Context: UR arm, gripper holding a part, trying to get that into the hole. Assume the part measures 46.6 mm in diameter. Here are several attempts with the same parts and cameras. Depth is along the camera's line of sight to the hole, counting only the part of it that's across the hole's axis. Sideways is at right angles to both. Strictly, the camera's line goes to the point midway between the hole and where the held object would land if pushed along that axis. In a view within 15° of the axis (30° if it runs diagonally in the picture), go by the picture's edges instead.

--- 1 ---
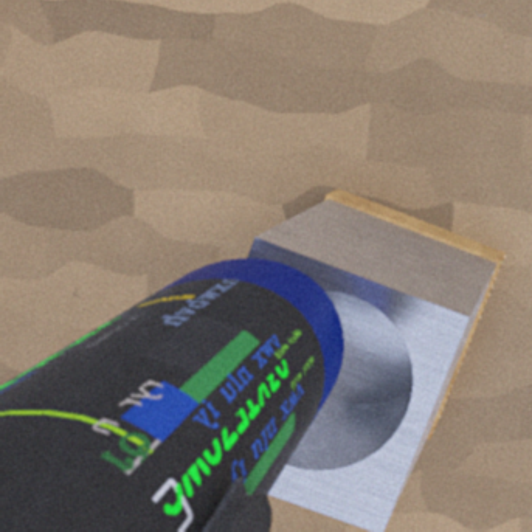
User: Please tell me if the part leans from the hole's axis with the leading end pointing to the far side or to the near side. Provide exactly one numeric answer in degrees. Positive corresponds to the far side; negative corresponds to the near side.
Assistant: 7
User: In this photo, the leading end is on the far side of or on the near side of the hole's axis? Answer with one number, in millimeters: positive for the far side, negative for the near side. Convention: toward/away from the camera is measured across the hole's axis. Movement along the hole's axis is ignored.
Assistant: 2
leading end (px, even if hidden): [245, 349]
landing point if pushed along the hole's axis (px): [263, 334]

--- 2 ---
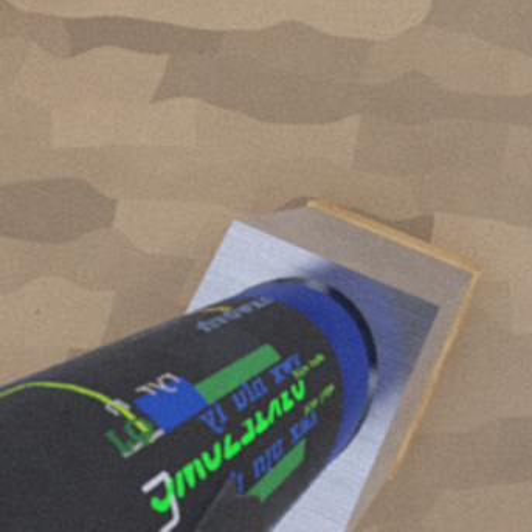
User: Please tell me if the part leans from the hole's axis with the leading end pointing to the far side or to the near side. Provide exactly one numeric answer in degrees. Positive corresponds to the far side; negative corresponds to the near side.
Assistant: 0
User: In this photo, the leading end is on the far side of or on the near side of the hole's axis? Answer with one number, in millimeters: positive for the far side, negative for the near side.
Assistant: 0
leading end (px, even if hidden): [276, 381]
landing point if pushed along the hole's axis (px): [280, 378]

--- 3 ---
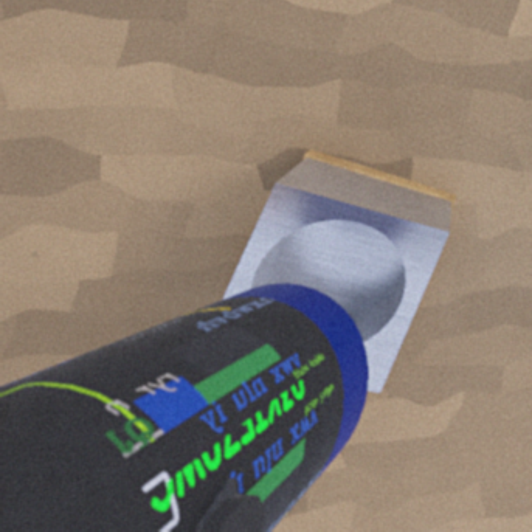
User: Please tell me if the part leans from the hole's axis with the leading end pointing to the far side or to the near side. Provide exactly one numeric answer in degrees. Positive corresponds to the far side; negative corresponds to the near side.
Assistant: 6
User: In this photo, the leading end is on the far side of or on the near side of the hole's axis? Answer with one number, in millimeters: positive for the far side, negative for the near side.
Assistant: -3
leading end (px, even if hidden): [276, 381]
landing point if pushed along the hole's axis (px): [331, 278]

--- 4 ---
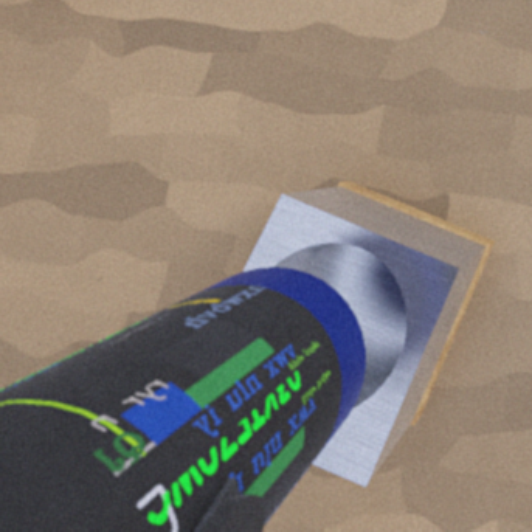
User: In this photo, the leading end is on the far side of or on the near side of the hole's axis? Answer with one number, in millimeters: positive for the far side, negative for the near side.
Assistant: 0
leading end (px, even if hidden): [273, 360]
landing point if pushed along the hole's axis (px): [324, 328]

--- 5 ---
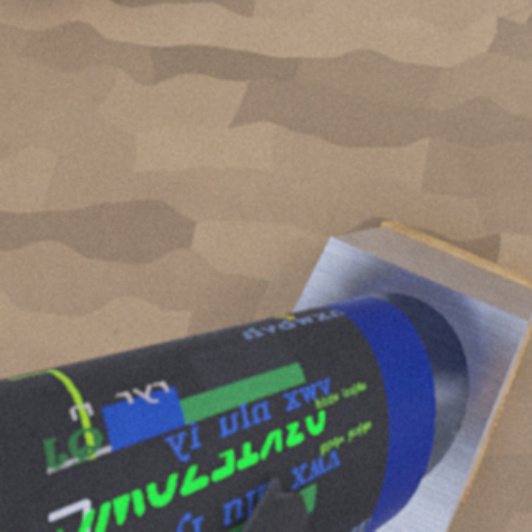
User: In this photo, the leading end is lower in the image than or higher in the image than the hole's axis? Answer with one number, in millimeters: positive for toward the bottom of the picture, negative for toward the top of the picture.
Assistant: -2
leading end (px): [368, 401]
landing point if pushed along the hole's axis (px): [389, 382]

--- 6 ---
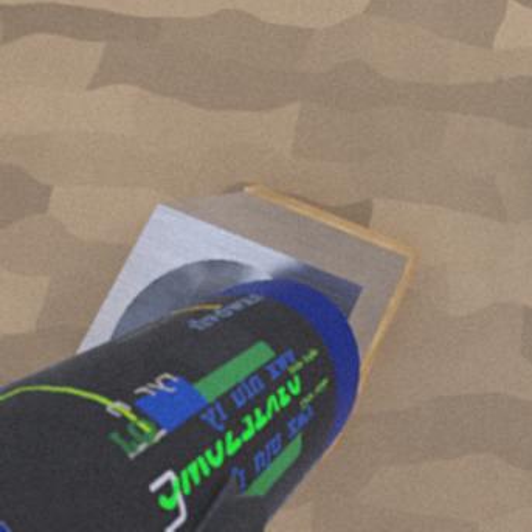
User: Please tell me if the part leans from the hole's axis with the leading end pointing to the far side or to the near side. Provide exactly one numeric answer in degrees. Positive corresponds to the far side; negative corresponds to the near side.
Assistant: 1
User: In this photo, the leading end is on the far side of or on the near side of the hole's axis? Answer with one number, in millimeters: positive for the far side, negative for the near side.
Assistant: -14
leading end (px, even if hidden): [265, 376]
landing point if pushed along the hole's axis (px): [278, 366]

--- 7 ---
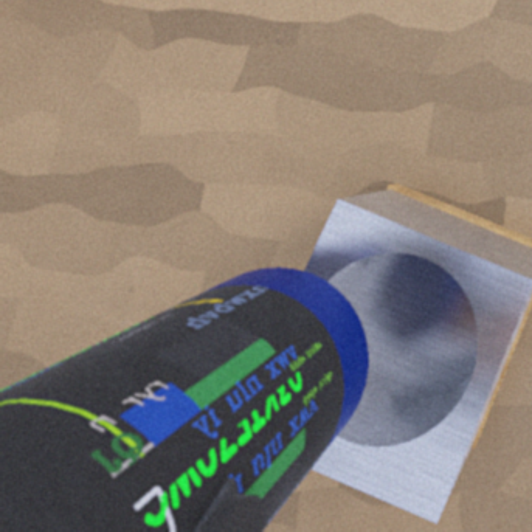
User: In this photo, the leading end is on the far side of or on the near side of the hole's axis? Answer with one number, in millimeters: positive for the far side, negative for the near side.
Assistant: 19
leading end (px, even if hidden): [277, 360]
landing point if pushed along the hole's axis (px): [296, 347]
